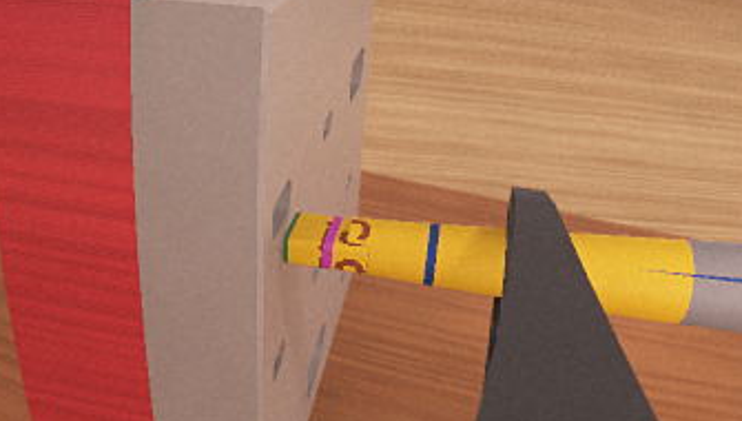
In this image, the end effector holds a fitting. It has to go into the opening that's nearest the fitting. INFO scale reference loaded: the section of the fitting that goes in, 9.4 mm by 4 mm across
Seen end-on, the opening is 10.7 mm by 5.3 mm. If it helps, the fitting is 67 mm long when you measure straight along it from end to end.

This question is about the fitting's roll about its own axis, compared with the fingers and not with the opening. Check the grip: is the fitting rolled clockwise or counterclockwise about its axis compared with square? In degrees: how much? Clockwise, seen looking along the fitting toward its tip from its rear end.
0°
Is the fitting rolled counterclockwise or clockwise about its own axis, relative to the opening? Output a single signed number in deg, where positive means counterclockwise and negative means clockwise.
0
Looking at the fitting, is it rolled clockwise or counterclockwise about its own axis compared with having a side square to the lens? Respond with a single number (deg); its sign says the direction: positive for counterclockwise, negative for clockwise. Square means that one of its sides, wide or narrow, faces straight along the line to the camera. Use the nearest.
+28
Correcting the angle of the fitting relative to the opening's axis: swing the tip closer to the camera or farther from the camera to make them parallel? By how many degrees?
0°
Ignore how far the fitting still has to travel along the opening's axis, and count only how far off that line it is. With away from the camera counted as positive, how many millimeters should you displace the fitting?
-3 mm
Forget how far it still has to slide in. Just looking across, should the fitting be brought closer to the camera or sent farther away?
closer
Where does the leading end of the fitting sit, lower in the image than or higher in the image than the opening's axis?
lower
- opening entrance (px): (281, 208)
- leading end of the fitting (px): (290, 236)
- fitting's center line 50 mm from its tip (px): (649, 278)
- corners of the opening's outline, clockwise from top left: (291, 175), (290, 209), (272, 244), (272, 207)
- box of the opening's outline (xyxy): [272, 175, 291, 244]
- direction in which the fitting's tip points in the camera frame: [-0.99, -0.12, 0.02]
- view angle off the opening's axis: 79°
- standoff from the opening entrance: 1 mm
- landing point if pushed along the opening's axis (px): (282, 235)
